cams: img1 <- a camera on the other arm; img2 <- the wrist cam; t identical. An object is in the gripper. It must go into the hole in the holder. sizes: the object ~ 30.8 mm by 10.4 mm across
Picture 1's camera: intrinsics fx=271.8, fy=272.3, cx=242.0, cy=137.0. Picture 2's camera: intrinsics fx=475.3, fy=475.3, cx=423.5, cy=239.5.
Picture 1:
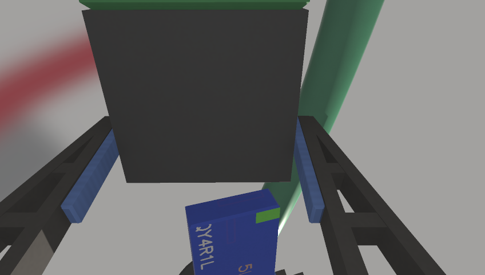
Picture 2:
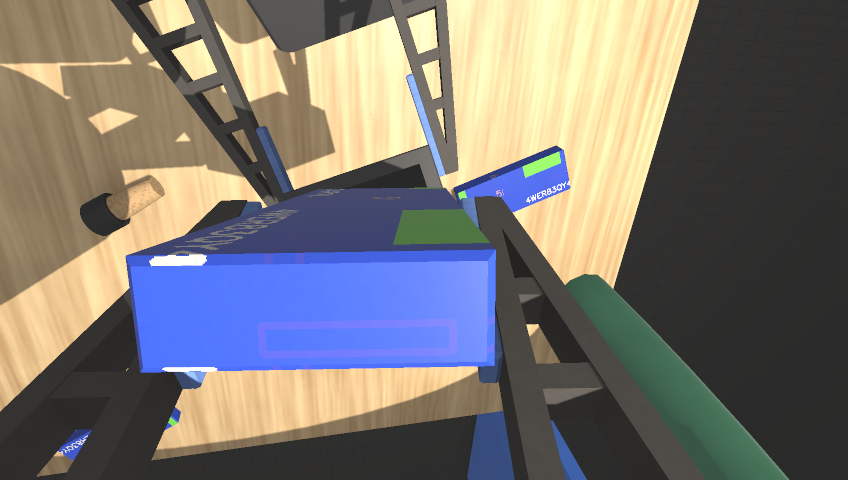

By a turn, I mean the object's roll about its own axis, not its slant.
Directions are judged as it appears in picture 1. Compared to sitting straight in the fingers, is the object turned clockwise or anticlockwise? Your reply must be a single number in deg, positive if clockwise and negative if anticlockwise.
0
